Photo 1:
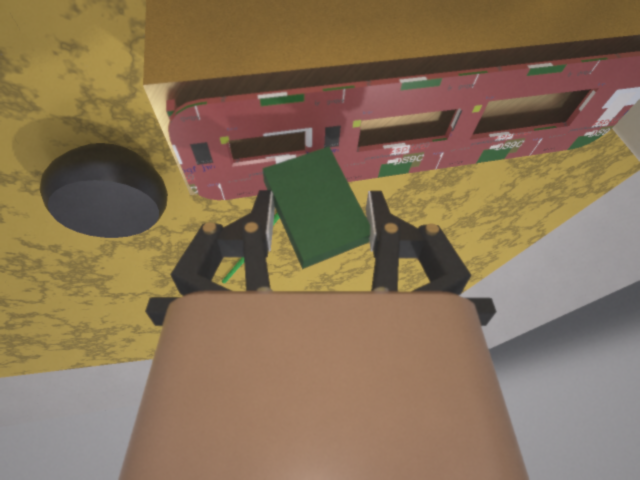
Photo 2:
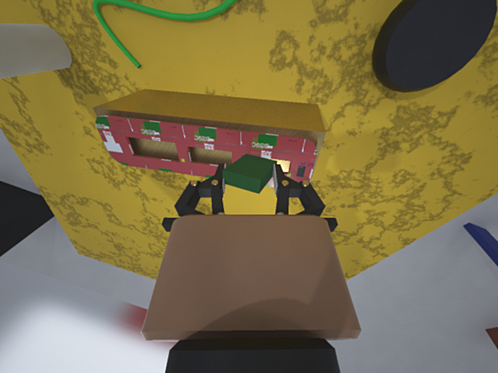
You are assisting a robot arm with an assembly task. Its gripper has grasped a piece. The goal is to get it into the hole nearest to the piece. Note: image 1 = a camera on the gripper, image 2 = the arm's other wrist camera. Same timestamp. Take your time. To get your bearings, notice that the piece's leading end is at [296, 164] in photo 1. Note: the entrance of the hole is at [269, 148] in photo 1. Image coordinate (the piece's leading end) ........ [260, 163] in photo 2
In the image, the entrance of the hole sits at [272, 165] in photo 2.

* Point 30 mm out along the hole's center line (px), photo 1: [280, 205]
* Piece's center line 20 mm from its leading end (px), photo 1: [314, 203]
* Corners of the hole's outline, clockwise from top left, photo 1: [228, 142], [306, 132], [306, 154], [233, 164]
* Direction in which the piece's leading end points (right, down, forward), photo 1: [-0.41, -0.87, 0.29]
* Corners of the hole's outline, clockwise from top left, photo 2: [255, 157], [290, 161], [287, 173], [255, 169]
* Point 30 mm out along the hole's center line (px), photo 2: [268, 185]
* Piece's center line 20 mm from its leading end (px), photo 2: [252, 170]
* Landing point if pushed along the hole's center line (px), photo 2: [261, 159]
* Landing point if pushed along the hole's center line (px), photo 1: [293, 154]
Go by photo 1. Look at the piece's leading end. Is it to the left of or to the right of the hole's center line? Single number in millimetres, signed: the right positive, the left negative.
9.8
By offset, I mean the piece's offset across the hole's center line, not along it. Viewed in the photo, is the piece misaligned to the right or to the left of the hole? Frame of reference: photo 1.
Right
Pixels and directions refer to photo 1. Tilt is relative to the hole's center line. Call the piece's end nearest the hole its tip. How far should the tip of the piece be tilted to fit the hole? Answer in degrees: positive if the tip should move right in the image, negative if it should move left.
+11°
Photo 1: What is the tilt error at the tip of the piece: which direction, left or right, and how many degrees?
Left, 11°
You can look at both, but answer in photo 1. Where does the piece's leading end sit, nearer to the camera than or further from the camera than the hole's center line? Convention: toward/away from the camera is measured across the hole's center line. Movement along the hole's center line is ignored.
Further
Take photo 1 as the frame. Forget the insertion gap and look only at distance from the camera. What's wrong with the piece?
Too far from the camera.
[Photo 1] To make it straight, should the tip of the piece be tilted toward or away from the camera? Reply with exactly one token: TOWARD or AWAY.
AWAY
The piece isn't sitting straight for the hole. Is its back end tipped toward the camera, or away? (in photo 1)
Away
